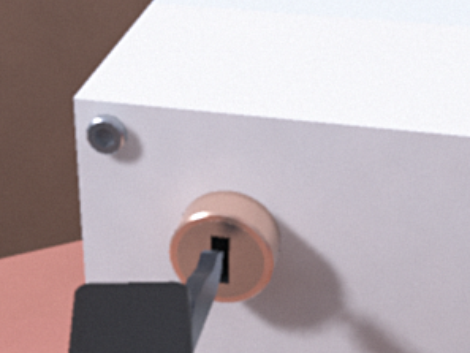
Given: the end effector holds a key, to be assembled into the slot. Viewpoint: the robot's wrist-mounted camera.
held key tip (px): (213, 257)
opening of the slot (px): (220, 259)
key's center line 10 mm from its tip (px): (198, 293)
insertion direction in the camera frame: [0.26, -0.52, 0.82]
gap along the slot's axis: 5.8 mm
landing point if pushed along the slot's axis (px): (221, 238)
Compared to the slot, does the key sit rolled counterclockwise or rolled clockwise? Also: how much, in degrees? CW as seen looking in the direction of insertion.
0°
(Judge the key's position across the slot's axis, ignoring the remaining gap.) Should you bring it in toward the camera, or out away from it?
Out away from it
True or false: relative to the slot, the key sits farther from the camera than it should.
False
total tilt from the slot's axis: 0°
